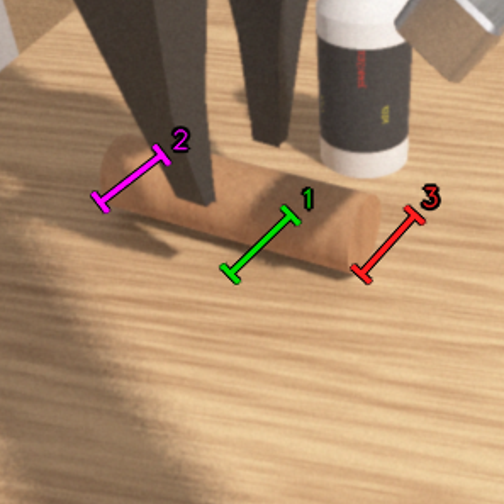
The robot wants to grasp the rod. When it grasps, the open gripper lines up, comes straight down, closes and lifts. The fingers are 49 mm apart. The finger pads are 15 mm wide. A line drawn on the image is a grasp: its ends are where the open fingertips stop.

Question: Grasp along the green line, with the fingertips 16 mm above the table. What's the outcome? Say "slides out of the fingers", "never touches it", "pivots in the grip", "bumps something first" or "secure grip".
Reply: bumps something first
